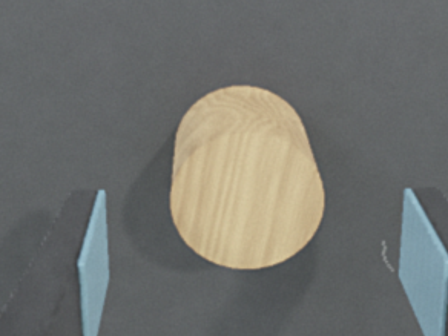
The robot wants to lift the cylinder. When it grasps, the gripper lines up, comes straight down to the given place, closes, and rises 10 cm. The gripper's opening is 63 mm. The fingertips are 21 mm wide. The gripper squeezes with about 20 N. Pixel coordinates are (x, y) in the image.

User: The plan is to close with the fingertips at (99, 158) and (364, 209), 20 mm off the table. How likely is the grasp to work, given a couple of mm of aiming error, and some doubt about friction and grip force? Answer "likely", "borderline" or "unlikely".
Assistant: likely
